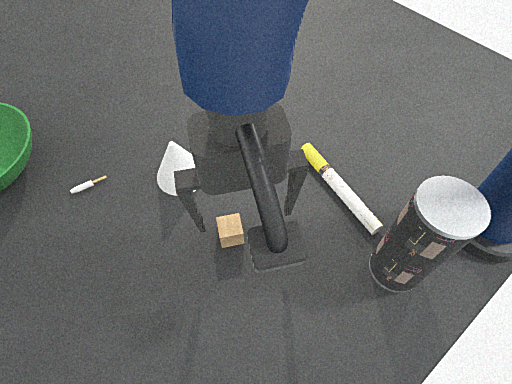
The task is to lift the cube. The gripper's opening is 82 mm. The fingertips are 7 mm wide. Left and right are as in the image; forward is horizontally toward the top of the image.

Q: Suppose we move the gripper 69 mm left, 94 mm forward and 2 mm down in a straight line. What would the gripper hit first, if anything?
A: Nothing
